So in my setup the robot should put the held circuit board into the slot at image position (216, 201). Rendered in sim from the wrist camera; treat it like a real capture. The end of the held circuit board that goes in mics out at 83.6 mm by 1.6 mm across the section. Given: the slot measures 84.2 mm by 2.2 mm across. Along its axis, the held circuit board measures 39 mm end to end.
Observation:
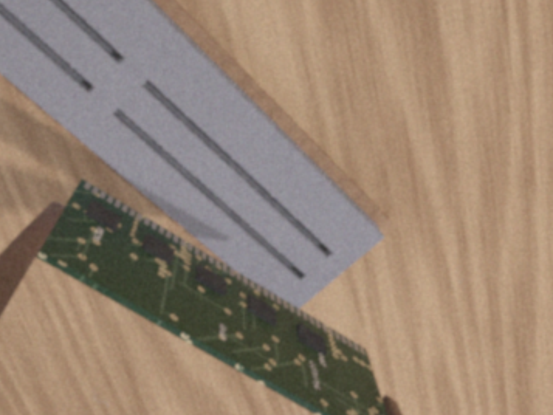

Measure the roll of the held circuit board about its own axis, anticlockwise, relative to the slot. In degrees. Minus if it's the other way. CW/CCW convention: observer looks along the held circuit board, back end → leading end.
13
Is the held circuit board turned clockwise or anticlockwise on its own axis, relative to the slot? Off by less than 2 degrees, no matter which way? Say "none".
anticlockwise
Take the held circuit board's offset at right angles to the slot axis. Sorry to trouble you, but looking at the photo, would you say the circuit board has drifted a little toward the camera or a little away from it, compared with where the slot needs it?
toward
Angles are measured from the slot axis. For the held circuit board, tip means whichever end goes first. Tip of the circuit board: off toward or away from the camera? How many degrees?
Away, 7°
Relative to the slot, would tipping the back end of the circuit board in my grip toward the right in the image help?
Yes
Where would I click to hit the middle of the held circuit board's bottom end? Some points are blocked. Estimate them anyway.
(229, 269)
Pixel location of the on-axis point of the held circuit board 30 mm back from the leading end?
(229, 337)
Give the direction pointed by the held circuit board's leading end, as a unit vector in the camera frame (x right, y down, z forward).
[-0.05, -0.30, 0.95]
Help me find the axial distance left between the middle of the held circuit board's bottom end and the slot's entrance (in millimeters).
47.4 mm
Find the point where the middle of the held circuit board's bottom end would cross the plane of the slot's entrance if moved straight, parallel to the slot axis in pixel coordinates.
(211, 184)
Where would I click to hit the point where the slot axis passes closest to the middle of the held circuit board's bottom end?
(235, 290)
